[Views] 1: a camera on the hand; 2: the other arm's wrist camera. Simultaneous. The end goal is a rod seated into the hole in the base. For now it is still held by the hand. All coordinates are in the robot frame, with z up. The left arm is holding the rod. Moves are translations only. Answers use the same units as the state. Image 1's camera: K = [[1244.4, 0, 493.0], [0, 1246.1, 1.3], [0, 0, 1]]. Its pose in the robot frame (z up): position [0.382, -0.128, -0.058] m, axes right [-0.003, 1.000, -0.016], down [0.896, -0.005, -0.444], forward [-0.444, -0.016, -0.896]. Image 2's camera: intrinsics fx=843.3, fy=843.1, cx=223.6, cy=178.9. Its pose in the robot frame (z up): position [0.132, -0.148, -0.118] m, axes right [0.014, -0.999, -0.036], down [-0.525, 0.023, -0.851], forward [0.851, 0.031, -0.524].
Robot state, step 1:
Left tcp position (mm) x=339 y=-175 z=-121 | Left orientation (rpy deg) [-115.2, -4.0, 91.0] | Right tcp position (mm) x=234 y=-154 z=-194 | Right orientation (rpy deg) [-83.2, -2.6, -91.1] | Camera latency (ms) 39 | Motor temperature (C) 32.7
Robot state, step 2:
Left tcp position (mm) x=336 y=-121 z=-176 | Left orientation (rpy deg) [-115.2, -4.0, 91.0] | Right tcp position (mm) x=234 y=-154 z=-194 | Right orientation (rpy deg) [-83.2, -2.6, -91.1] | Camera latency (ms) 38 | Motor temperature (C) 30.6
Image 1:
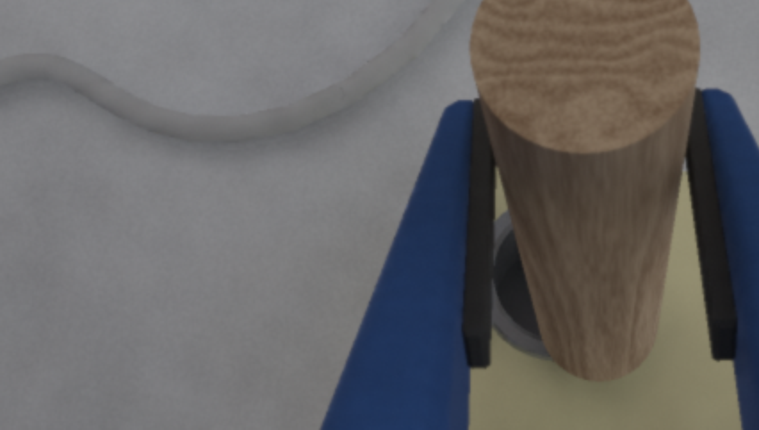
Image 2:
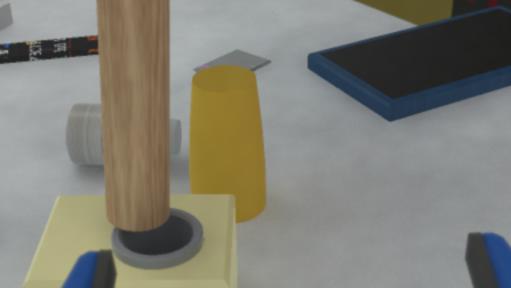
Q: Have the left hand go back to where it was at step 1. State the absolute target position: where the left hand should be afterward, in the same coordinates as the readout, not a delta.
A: x=339 y=-175 z=-121
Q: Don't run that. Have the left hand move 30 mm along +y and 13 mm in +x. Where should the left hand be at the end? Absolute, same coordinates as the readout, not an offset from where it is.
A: x=349 y=-91 z=-176
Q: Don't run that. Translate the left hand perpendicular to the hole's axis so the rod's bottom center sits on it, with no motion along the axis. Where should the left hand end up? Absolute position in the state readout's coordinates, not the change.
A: x=328 y=-127 z=-176
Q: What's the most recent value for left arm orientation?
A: [-115.2, -4.0, 91.0]
